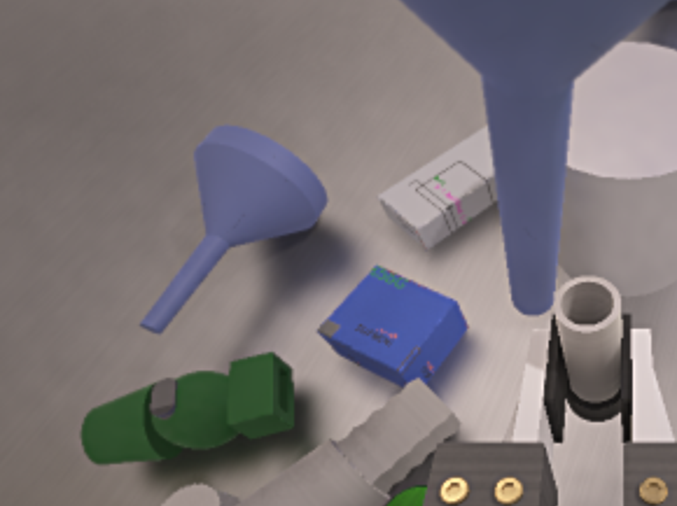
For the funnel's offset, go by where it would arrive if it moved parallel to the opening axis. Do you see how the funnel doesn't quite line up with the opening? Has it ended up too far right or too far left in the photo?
It's ended up too far left.

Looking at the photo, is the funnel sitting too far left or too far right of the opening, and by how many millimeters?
Too far left, 8.3 mm

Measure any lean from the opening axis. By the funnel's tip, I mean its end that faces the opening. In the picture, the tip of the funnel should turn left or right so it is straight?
right

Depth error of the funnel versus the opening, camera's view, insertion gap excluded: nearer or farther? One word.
nearer

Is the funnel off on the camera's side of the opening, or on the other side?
the camera's side

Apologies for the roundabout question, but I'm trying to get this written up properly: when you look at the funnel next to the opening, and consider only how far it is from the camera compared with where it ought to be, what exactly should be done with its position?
Move it farther from the camera

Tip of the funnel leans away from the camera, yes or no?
Yes

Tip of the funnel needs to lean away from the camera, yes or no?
No

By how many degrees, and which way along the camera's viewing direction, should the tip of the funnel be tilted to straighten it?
7° toward the camera
